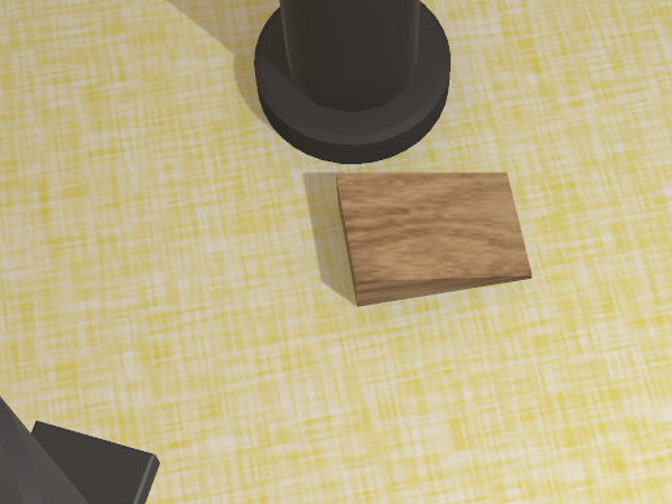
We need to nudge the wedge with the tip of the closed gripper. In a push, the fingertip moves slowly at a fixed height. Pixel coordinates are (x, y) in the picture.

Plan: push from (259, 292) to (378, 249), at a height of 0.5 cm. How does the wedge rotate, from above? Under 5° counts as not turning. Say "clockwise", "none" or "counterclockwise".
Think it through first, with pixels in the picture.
In the picture, it goes mostly right.
The center of mass is at (411, 234). Projected to the push's height, it's at (410, 238).
The push's line passes through the center of mass.
Pushing right, through the center of mass, slides it with almost no turn.
Answer: none
